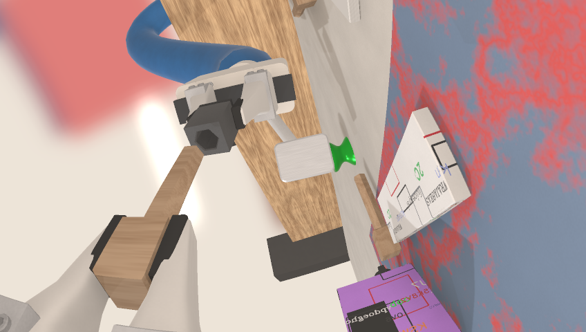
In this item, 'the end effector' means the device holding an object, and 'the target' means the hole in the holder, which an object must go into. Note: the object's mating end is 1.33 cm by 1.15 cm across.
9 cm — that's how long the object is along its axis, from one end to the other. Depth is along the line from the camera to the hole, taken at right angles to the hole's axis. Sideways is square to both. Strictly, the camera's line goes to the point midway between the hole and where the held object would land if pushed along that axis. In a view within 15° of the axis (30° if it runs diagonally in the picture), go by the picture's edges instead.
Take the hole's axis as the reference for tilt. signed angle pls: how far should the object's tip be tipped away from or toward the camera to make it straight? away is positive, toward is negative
-9°
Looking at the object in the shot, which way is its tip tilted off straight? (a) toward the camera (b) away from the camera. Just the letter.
b
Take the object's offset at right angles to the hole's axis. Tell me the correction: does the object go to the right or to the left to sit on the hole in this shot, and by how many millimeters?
To the right, 3 millimeters
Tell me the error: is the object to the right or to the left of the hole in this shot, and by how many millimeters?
To the left, 3 millimeters
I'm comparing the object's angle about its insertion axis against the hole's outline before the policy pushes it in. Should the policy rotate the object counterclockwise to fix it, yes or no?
Yes.
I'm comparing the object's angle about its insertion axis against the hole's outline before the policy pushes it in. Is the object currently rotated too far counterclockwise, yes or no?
No.
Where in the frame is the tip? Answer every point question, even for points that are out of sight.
x=192, y=155
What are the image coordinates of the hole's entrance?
x=206, y=140
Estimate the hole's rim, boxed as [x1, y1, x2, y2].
[195, 130, 217, 149]
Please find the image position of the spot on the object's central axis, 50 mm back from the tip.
x=163, y=214
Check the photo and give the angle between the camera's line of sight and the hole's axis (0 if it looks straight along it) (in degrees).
37°
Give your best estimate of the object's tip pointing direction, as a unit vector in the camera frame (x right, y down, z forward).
[-0.05, -0.49, 0.87]
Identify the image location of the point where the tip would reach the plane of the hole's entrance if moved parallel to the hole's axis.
x=201, y=139
